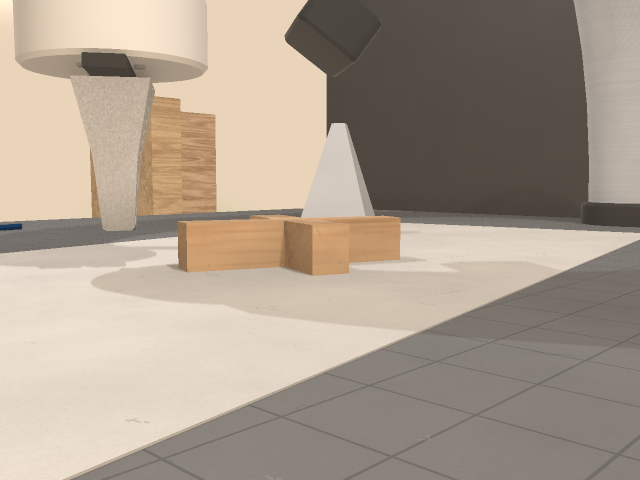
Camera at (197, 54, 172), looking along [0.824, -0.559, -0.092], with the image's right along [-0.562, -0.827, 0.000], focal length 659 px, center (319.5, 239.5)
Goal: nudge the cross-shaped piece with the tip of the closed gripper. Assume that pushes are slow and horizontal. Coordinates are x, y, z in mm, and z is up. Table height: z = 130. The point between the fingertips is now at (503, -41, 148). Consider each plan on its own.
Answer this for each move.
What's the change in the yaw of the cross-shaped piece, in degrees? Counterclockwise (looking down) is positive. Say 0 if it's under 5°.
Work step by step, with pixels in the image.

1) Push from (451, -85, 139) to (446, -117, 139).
Center of mass: (294, 241)
Path: (257, 253) to (323, 250)
Looking along the push, its line passes 25 mm right of the center of mass.
Pushing on the right turns it counterclockwise.
Answer: 23

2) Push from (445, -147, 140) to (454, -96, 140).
Center of mass: (294, 241)
Path: (375, 243) to (276, 248)
Looking along the push, its line passes 21 mm left of the center of mass.
Pushing on the left turns it clockwise.
Answer: -33

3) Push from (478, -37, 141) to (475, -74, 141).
Center of mass: (294, 241)
Path: (128, 248) to (211, 244)
Looking along the push, its line passes 1 mm right of the center of mass.
That leaves almost no lever to turn it.
Answer: 0
